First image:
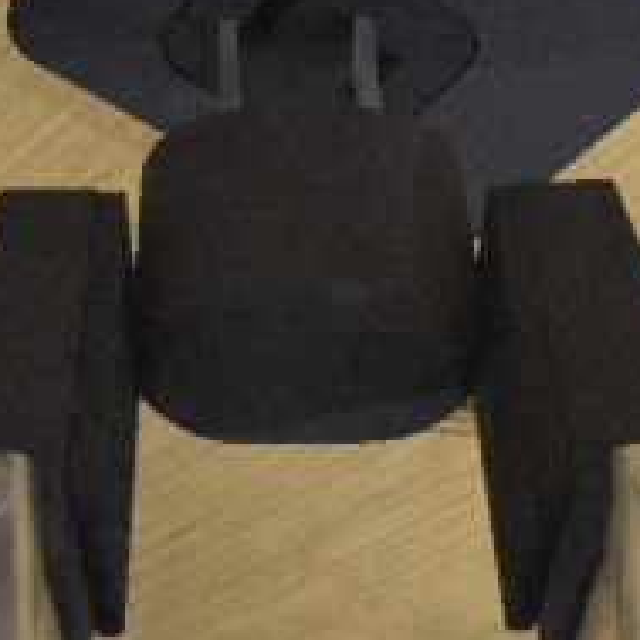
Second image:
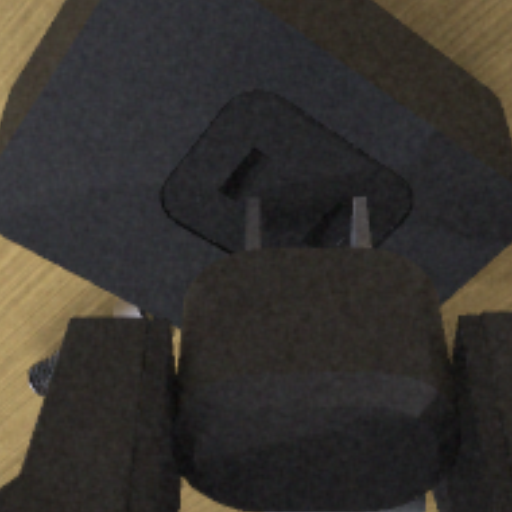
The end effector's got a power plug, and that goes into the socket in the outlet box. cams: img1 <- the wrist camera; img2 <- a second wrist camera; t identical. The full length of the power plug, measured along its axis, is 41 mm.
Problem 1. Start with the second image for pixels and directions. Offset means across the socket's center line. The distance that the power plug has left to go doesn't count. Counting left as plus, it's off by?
-2.3 mm
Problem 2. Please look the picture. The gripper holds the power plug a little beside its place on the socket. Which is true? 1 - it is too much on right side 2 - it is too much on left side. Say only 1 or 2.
1
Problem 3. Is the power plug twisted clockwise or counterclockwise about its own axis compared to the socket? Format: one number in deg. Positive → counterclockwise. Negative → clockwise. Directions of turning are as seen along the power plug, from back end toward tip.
+37
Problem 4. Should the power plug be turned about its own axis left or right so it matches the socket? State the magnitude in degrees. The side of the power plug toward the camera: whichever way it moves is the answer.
Right, 37°
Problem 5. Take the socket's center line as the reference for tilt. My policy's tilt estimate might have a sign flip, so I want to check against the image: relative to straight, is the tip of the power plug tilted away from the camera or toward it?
The tip is tilted away from the camera.
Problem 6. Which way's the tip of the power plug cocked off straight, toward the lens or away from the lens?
Away
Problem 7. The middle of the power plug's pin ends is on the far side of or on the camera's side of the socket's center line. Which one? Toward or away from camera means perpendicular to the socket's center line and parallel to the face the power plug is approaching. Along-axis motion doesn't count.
Far side
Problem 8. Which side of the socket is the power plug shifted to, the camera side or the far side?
The far side, 1.6 mm.
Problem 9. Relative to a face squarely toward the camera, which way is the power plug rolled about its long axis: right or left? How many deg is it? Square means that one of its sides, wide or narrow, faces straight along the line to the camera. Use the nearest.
Right, 2°
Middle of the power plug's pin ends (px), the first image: (296, 42)
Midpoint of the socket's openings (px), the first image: (319, 47)
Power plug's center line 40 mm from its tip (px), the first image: (309, 380)
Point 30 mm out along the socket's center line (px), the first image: (332, 273)
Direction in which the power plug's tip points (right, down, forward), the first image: [0.00, -0.79, 0.62]
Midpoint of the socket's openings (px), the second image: (287, 201)
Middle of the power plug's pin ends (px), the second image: (306, 217)
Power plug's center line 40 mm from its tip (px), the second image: (316, 455)
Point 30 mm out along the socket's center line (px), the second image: (290, 375)
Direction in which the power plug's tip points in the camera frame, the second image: [0.00, -0.71, 0.70]
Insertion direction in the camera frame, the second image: [0.00, -0.74, 0.67]
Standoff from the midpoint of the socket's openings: 1.2 mm
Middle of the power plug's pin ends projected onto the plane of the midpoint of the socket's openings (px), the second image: (305, 211)
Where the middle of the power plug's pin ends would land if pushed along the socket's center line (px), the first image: (295, 34)
